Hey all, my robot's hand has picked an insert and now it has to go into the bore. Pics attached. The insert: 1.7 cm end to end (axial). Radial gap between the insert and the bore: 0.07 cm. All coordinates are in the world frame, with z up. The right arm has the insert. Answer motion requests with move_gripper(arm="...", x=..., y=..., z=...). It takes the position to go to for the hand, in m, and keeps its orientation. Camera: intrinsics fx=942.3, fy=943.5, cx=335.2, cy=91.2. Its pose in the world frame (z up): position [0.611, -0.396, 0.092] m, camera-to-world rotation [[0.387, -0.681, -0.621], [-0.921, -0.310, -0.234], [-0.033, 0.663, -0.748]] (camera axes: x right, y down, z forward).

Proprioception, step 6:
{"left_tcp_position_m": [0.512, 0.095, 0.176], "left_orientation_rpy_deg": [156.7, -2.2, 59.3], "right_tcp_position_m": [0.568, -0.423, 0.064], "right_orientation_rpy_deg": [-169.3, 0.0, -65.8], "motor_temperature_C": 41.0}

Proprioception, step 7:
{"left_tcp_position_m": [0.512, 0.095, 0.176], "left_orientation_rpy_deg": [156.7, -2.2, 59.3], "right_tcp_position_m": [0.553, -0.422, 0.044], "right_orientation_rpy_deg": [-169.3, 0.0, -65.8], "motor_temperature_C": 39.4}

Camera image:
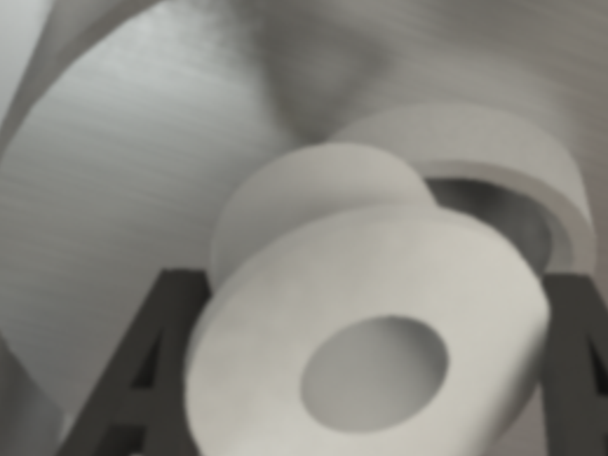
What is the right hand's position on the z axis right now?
0.044 m
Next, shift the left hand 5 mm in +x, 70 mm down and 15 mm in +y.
move_gripper(arm="left", x=0.517, y=0.110, z=0.106)
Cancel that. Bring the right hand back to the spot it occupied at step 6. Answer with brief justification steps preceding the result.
Now at [0.553, -0.422, 0.044]
Move by [0.015, -0.001, 0.020]
x: 0.553 + 0.015 = 0.568
y: -0.422 - 0.001 = -0.423
z: 0.044 + 0.020 = 0.064
=> move_gripper(arm="right", x=0.568, y=-0.423, z=0.064)
